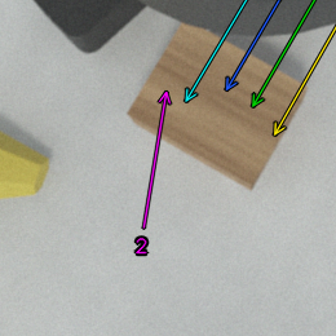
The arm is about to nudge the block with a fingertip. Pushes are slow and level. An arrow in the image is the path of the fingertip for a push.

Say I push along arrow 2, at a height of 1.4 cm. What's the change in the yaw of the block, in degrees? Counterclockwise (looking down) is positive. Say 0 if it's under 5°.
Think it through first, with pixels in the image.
The push goes from (143, 227) to (166, 92).
In the image, it goes mostly up.
The center of mass is at (218, 106).
The push's line passes left of the center of mass.
Pushing up, left of the center of mass, turns it clockwise.
Answer: -43
